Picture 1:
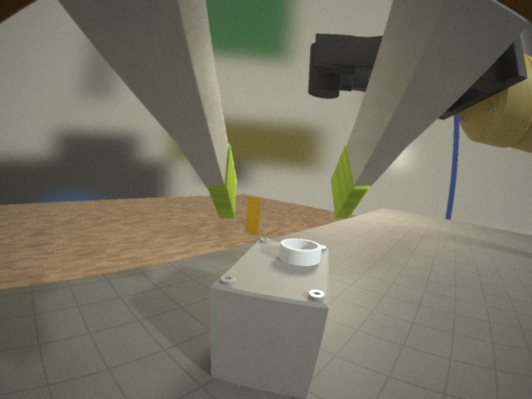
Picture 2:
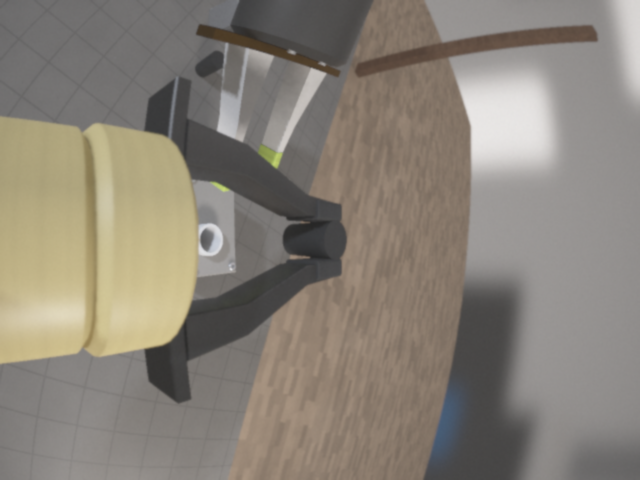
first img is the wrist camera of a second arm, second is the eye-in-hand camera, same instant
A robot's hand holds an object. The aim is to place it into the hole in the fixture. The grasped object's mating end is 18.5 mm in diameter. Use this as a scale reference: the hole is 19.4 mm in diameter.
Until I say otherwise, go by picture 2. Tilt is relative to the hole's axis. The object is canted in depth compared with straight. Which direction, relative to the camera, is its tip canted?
Away from the camera
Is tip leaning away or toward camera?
away
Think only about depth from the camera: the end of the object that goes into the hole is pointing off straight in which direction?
Away from the camera
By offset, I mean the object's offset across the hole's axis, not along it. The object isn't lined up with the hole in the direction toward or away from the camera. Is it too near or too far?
Too near
